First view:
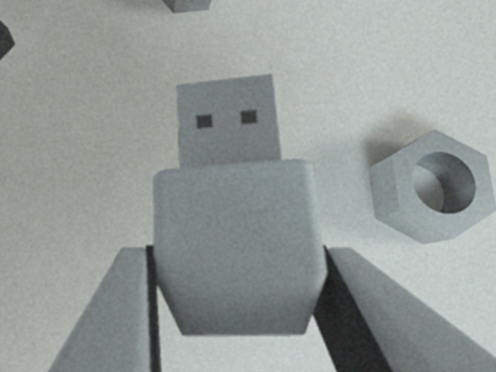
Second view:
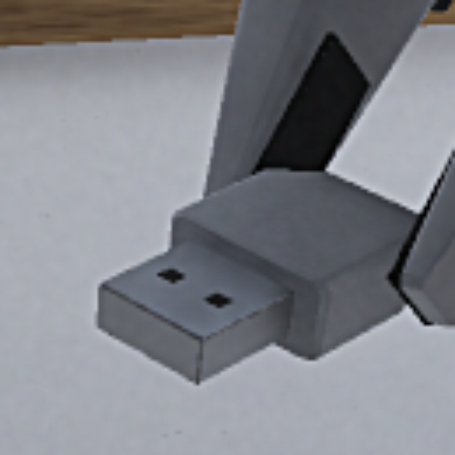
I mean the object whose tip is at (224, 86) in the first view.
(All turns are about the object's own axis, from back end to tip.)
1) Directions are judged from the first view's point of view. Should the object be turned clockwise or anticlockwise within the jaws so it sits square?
Clockwise
